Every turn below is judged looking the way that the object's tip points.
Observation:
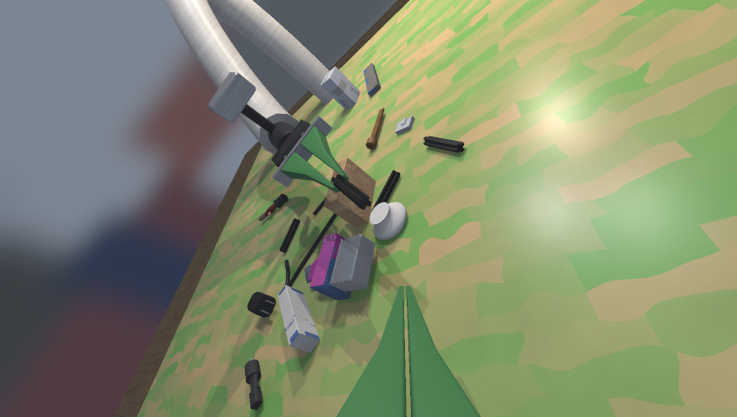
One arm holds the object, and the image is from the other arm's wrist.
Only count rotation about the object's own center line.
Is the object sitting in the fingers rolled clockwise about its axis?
Yes
